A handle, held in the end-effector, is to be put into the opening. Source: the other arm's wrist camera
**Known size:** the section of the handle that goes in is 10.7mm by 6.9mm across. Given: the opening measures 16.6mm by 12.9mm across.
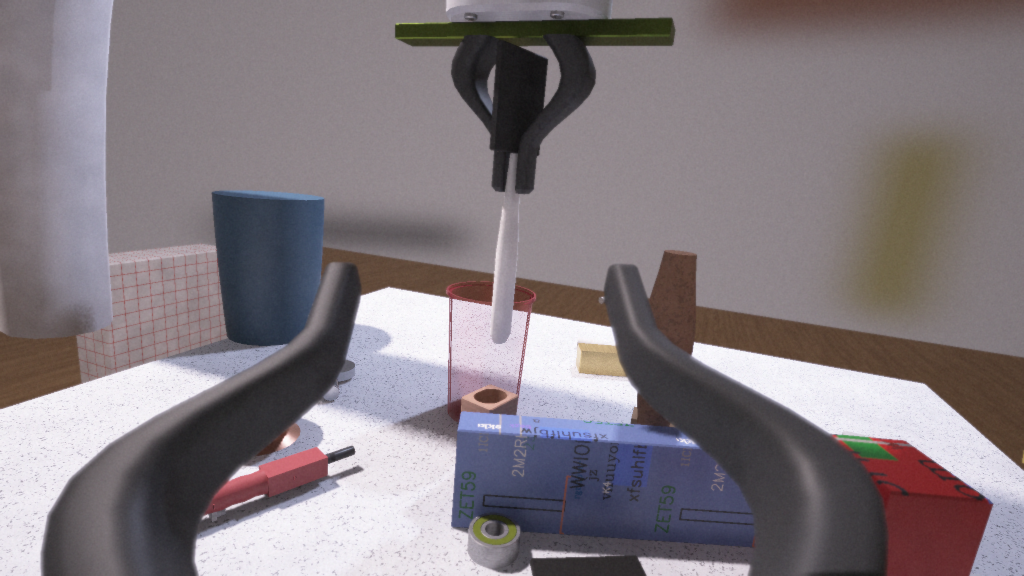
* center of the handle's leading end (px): (499, 342)
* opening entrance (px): (490, 395)
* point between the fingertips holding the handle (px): (512, 192)
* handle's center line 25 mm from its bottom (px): (504, 287)
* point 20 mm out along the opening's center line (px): (493, 354)
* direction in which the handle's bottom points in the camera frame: [-0.09, 0.97, 0.22]
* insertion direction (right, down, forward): [-0.09, 0.97, 0.22]
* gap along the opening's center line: 24.9 mm
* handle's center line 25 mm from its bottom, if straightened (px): (504, 287)
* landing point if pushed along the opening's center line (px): (495, 393)

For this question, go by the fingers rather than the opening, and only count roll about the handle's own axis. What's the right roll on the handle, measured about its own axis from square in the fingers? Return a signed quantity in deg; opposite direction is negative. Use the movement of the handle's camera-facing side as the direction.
-17

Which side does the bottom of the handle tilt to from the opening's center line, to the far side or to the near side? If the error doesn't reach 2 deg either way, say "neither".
neither

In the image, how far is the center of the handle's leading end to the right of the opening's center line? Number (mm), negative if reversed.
2.1
